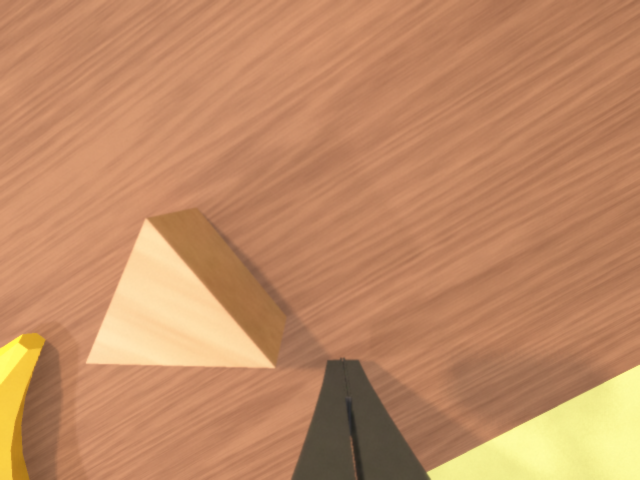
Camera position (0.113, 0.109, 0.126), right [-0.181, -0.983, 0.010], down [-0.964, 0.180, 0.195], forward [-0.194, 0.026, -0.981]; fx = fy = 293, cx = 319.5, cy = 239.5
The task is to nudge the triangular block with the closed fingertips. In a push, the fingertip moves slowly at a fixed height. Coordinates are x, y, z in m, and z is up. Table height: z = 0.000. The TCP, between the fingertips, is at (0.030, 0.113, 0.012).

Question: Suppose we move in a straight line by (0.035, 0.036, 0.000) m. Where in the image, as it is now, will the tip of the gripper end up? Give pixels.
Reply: (242, 315)

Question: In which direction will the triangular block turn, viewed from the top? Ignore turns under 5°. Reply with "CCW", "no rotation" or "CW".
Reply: CCW

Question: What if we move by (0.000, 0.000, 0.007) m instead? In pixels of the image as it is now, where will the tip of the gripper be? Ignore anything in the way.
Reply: (343, 385)
